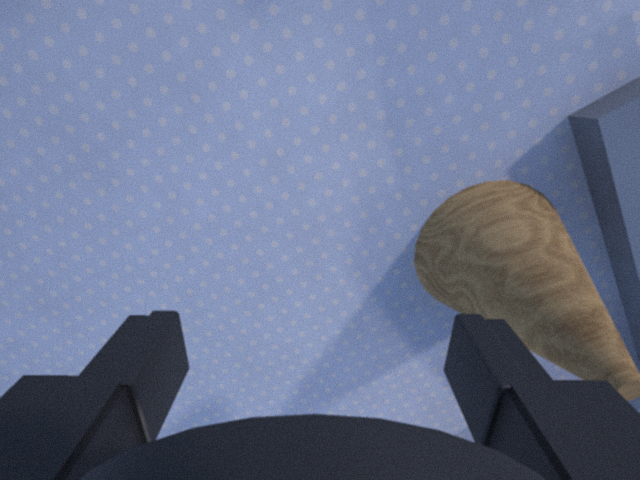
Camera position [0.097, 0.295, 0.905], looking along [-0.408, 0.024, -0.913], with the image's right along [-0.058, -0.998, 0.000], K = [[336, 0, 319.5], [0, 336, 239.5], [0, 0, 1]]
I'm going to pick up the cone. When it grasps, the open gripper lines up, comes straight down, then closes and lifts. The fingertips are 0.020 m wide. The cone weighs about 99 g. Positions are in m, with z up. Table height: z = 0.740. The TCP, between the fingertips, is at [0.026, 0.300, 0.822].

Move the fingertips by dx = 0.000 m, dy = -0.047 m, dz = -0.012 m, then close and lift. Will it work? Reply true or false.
false

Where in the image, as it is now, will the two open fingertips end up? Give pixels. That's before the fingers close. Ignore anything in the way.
[334, 310] and [575, 313]

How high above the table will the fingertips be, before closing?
0.071 m

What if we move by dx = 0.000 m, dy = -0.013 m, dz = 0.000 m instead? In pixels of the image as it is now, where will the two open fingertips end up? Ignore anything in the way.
[227, 338] and [490, 341]

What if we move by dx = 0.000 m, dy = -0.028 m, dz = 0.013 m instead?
[267, 369] and [566, 372]

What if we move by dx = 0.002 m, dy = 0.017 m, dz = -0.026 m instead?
[164, 290] and [379, 293]
